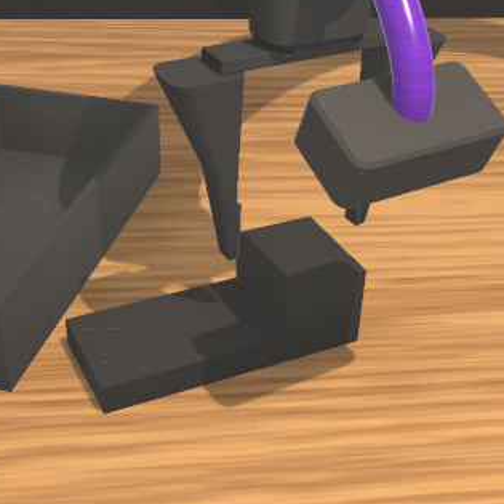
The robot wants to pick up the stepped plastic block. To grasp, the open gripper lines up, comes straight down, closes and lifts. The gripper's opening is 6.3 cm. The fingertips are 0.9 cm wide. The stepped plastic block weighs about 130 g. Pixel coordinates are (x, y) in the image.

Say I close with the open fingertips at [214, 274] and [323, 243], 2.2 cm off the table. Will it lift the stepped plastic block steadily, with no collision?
Yes
